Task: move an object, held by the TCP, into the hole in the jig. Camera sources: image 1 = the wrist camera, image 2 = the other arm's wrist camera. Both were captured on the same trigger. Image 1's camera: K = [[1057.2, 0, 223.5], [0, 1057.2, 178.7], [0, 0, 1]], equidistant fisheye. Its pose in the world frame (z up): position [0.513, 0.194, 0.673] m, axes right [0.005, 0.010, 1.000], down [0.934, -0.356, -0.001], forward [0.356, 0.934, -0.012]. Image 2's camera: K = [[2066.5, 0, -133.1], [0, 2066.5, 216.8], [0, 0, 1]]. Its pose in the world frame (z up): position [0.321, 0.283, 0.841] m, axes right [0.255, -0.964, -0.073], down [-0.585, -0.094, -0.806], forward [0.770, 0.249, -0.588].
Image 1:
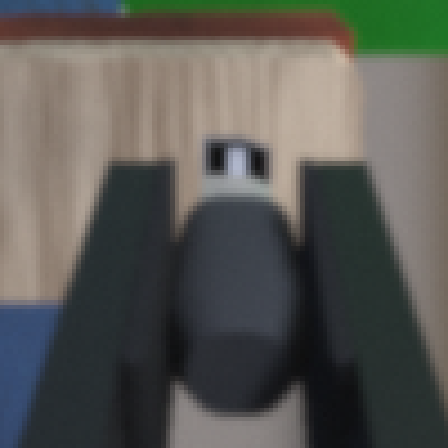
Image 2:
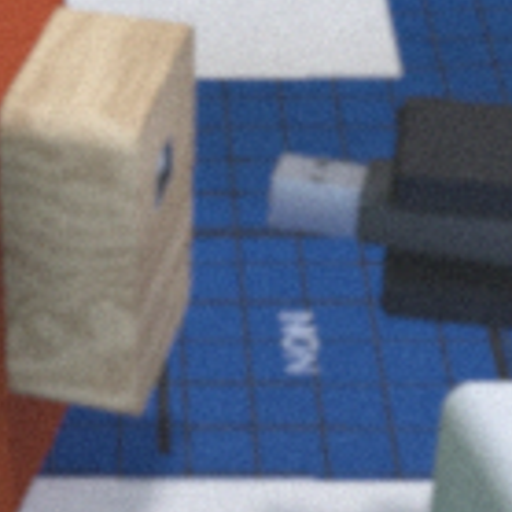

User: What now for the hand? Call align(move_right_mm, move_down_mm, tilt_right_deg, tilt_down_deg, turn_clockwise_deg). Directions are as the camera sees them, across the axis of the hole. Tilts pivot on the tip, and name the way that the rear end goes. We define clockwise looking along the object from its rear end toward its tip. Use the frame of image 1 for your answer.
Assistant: align(0.1, 0.0, 0, 0, 0)
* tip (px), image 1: [236, 208]
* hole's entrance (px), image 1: [237, 173]
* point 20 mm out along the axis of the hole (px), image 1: [237, 219]
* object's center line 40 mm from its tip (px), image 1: [238, 360]
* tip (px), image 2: [276, 187]
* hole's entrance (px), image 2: [163, 169]
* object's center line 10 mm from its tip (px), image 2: [349, 198]
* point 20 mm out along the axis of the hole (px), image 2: [306, 191]
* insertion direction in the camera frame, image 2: [-0.93, -0.16, 0.33]
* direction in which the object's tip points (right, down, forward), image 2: [-0.93, -0.16, 0.33]
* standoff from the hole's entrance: 15.9 mm
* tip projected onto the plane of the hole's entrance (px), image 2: [163, 169]
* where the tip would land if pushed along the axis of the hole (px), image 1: [236, 173]
